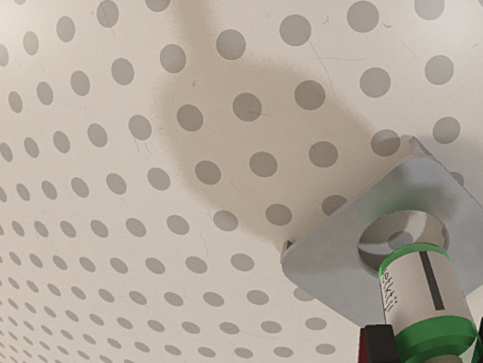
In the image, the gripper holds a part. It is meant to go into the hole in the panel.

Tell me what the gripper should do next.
It's lined up and straight, so guide it straight in.
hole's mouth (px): [403, 248]
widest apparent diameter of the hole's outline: 90 px
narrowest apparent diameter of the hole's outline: 66 px
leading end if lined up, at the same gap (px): [408, 269]
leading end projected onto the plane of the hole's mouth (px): [408, 245]
